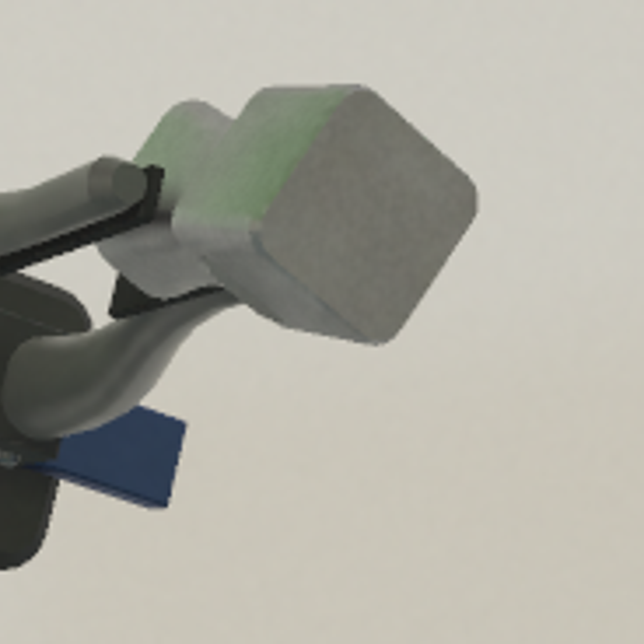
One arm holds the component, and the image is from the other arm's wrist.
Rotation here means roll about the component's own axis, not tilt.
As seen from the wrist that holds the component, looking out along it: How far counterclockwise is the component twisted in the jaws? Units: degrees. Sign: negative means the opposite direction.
17
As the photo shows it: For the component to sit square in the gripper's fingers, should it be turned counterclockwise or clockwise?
counterclockwise
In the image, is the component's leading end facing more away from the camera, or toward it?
toward
